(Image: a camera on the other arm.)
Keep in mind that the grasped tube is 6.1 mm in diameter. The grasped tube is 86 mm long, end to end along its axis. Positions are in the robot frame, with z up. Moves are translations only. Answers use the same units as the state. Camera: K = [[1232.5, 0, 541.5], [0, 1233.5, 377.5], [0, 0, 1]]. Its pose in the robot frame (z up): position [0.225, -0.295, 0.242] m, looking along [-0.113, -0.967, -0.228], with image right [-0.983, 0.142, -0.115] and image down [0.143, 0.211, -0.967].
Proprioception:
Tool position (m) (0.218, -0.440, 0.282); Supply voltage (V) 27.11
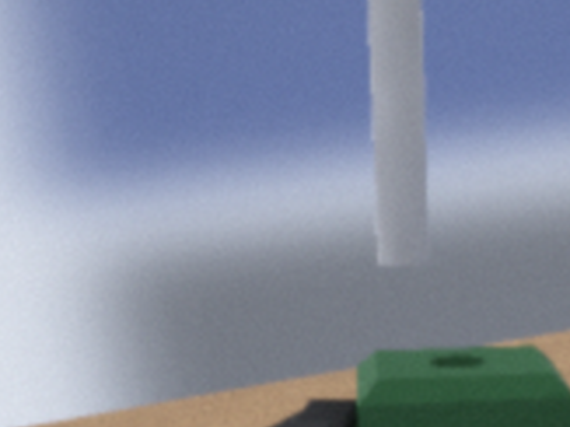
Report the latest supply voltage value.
27.11 V
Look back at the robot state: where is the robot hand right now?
(0.218, -0.440, 0.282)
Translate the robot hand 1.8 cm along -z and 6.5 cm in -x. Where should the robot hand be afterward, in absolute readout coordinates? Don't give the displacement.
(0.153, -0.440, 0.264)
